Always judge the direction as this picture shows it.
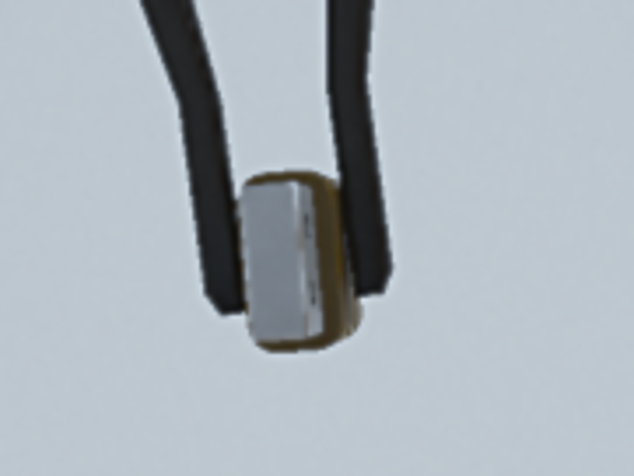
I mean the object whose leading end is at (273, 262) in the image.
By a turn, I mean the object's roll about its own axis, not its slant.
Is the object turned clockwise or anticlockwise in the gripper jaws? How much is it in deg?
clockwise, 3°

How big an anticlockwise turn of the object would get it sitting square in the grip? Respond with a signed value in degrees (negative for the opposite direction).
3
